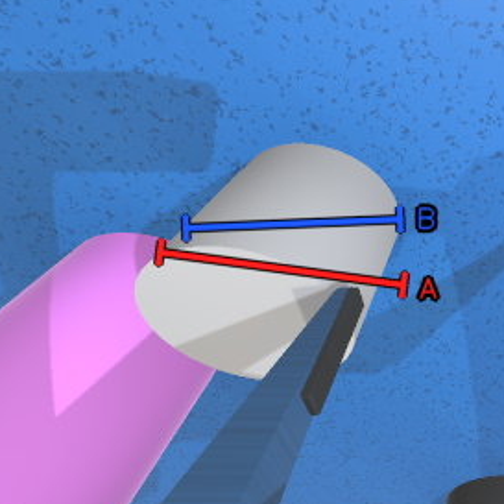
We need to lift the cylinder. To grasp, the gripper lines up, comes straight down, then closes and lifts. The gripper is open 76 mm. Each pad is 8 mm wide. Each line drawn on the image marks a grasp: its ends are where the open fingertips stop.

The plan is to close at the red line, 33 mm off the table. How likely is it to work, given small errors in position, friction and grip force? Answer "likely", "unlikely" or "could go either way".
likely
